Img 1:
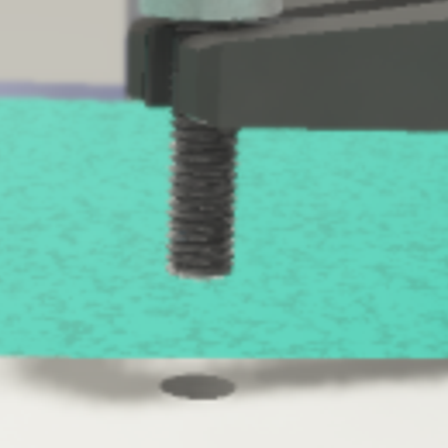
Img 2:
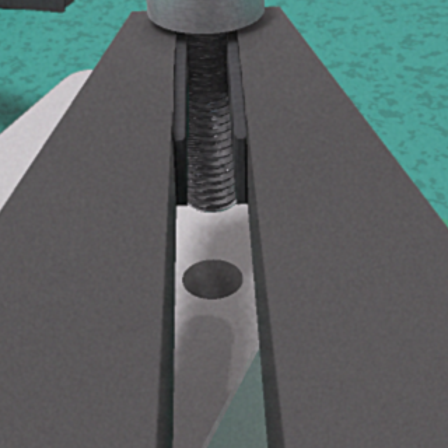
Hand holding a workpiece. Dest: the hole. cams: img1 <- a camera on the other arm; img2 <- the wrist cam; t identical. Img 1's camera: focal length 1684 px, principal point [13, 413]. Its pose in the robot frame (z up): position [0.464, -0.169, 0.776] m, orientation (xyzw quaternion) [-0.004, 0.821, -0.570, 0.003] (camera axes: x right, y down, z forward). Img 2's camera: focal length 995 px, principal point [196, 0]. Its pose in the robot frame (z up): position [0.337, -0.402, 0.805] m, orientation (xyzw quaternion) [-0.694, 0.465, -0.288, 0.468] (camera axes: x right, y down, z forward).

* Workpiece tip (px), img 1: [199, 271]
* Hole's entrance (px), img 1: [198, 386]
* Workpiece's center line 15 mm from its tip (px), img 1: [204, 140]
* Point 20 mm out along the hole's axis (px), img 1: [204, 219]
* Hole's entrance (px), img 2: [212, 278]
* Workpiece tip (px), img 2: [211, 197]
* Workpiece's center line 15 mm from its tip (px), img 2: [208, 104]
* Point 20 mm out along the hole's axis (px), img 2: [208, 162]
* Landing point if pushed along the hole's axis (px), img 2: [214, 277]
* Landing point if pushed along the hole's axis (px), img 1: [194, 386]
